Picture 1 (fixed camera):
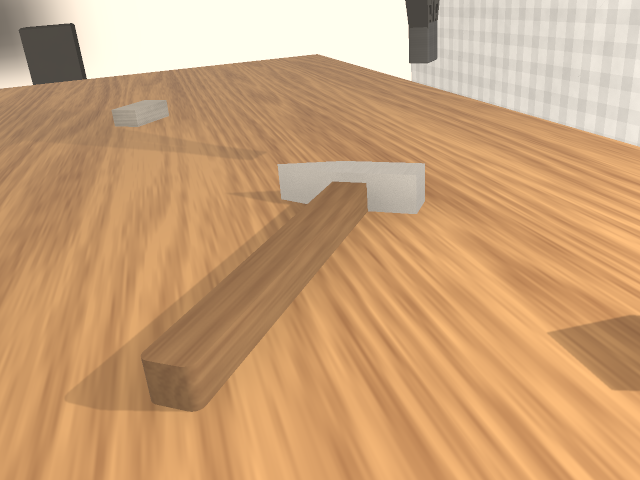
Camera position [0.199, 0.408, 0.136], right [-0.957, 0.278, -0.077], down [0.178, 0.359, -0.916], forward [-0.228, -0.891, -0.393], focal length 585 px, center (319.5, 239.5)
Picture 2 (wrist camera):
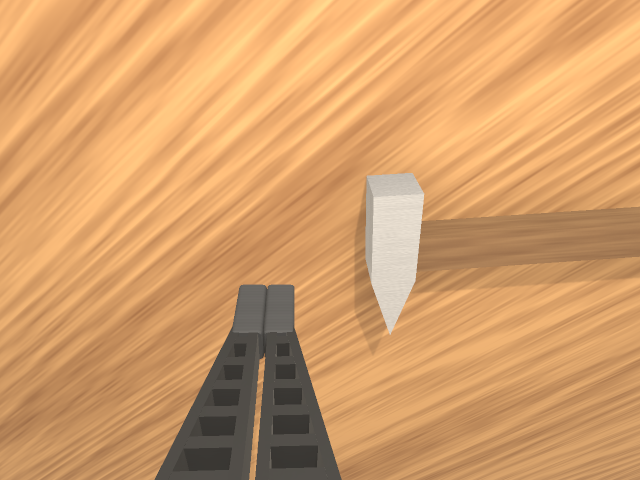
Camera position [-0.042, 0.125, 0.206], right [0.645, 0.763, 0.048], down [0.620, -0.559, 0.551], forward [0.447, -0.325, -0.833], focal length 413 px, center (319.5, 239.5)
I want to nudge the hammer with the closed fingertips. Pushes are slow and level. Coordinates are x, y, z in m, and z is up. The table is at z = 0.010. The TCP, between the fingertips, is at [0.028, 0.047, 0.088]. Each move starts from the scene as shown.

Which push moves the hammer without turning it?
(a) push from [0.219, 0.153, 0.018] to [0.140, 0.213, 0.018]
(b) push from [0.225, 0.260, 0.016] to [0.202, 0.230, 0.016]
(b)

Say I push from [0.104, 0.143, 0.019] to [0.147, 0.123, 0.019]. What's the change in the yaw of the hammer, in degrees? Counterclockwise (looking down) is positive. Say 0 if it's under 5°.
-28

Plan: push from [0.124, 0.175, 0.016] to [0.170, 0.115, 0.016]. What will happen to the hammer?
It slides, and turns clockwise by about 40° (seen from above).

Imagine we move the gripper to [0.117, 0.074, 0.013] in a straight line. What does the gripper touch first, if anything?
The hammer

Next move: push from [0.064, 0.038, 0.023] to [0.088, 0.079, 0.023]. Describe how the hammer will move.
It slides along with almost no turn.

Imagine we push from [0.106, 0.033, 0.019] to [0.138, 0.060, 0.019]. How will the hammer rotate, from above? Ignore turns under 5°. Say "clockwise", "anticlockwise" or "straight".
anticlockwise

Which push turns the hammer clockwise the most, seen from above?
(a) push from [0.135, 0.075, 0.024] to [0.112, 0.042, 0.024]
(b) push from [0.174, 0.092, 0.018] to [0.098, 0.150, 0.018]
(a)
